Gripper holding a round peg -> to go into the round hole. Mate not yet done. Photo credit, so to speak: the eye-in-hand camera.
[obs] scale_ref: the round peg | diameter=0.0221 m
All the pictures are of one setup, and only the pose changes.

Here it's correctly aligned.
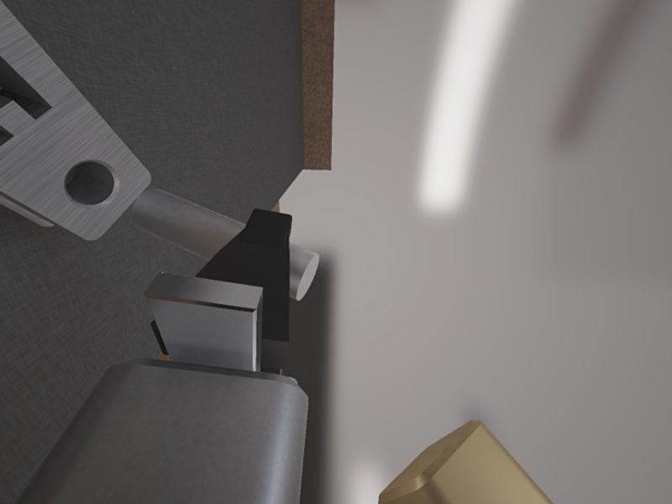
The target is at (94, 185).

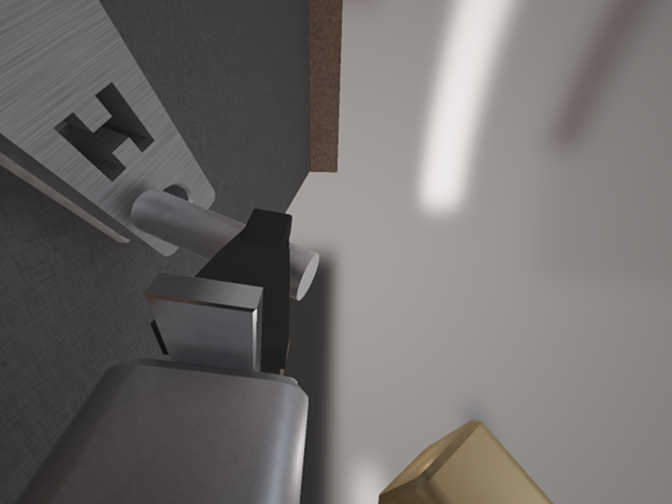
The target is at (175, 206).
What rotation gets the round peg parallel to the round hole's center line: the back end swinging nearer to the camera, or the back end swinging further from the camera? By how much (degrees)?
0°
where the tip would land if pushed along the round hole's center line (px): (144, 207)
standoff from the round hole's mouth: 5 mm

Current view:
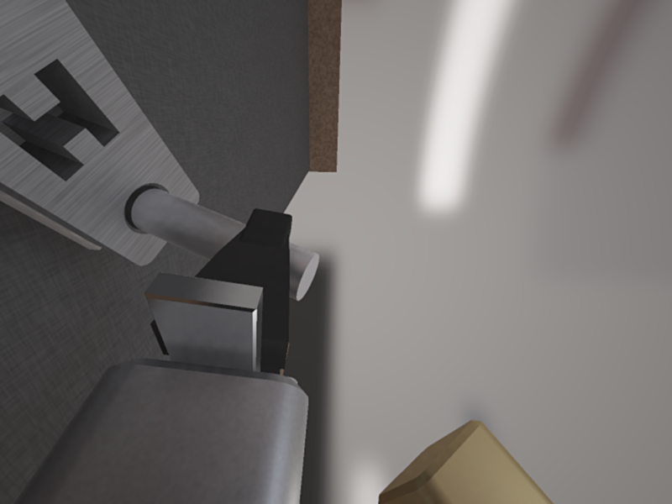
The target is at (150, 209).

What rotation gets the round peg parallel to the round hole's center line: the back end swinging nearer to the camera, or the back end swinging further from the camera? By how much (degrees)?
0°
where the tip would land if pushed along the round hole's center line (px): (150, 209)
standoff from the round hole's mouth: 2 mm
